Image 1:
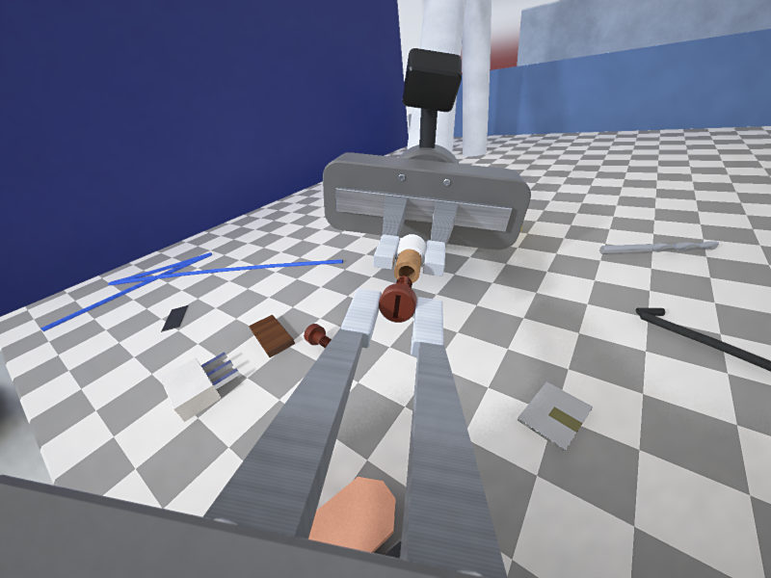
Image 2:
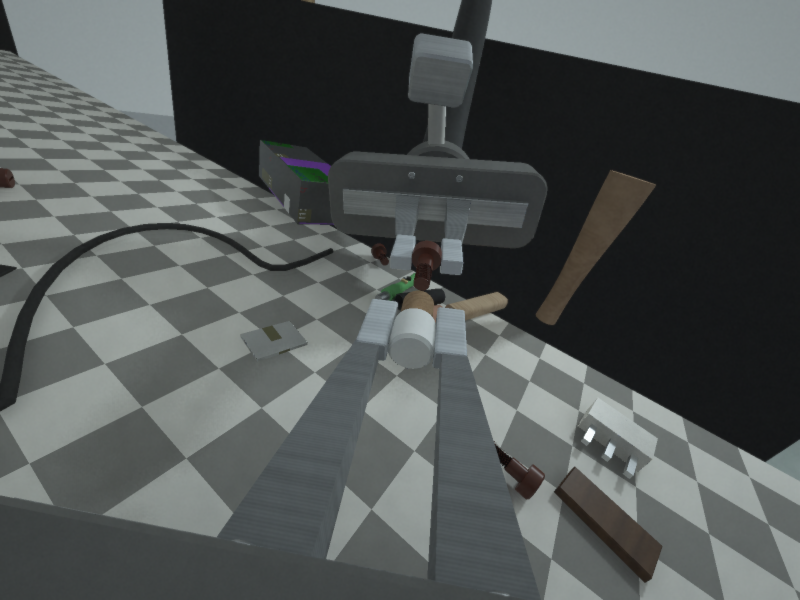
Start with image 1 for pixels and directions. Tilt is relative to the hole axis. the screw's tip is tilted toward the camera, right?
no

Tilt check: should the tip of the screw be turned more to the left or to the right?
left

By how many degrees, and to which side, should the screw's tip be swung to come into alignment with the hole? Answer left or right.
2 degrees, left

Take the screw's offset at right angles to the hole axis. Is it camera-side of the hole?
Yes.

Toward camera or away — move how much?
2.1 mm away from the camera.

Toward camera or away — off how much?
2.1 mm toward the camera.
